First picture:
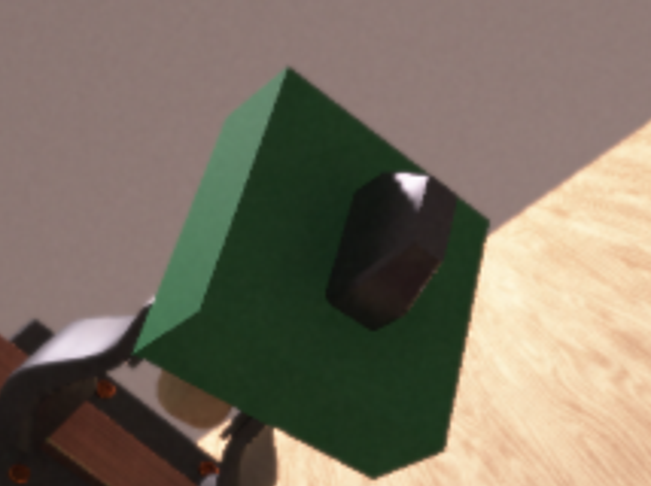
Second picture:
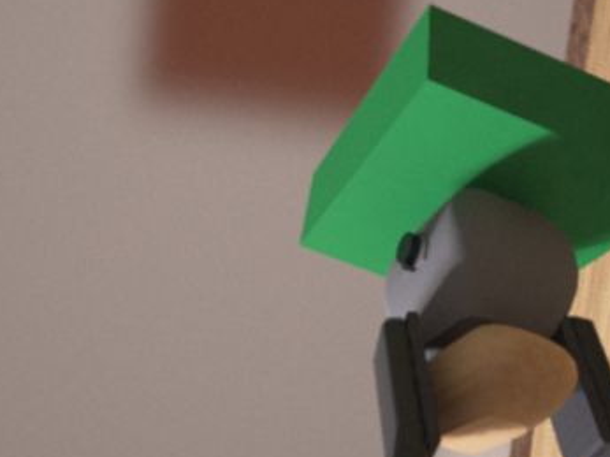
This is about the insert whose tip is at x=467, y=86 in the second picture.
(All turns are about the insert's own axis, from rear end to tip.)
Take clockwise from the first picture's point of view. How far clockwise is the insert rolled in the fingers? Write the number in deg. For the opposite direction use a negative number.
-20
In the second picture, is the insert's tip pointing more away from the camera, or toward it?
Away
